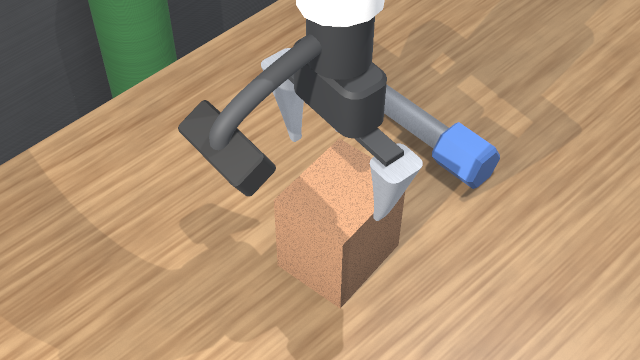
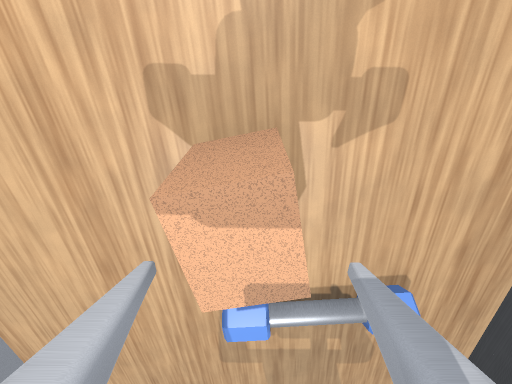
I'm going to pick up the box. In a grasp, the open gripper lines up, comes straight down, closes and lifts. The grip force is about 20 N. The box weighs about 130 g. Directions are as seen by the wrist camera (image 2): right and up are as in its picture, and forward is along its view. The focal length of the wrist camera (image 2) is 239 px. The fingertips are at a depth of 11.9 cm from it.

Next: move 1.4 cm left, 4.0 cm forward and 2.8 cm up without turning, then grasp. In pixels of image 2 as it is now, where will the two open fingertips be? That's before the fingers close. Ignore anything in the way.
(160, 205) and (304, 206)

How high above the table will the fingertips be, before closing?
5.1 cm

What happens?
It's held firmly, and lifts cleanly.

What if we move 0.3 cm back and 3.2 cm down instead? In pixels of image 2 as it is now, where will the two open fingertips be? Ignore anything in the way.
(152, 334) and (351, 335)

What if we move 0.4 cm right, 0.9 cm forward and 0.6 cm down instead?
(170, 271) and (349, 272)

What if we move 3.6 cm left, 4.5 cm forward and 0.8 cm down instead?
(131, 258) and (271, 259)
